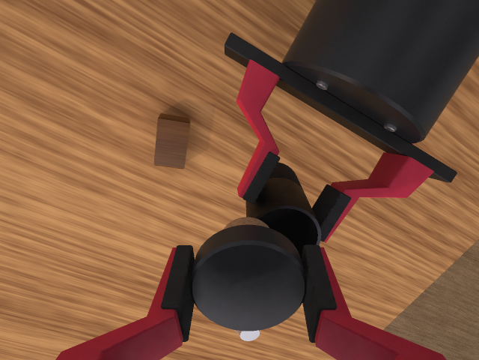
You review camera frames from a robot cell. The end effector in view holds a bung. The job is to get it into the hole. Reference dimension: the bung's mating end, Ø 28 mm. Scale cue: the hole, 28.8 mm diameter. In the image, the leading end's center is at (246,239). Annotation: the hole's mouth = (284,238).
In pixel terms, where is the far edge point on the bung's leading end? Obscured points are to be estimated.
(250,260)

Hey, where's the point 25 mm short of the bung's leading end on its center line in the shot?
(248,282)

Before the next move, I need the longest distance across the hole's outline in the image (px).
68 px

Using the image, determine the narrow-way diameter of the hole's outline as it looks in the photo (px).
56 px

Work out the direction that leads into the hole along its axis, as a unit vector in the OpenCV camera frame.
[0.00, -0.40, 0.92]

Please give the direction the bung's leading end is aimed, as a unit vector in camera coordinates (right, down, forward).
[0.00, -0.40, 0.92]

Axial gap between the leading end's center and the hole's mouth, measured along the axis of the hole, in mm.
1 mm

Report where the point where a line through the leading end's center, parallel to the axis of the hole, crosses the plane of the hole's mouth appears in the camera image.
(246,238)

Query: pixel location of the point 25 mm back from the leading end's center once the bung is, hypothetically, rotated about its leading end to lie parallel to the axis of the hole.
(248,282)

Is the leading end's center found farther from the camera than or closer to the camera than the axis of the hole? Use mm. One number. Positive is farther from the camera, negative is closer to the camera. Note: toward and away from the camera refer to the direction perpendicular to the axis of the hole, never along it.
-2

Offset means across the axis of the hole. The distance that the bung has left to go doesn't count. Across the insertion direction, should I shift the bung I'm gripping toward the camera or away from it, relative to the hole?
I should shift it away from the camera.

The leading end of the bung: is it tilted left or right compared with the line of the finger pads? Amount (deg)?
Left, 1°
